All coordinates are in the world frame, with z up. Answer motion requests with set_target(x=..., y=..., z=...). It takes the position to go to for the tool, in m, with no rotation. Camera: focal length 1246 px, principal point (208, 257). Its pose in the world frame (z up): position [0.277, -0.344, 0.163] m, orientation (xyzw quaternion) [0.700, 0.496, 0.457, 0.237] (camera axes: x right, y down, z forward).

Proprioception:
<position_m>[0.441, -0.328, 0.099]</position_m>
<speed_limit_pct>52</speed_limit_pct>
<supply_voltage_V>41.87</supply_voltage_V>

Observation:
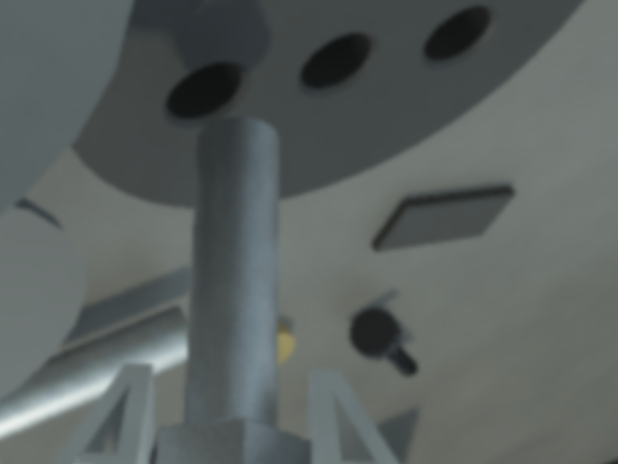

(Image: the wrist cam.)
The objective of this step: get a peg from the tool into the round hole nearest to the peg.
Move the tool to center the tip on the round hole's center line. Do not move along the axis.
set_target(x=0.443, y=-0.328, z=0.099)
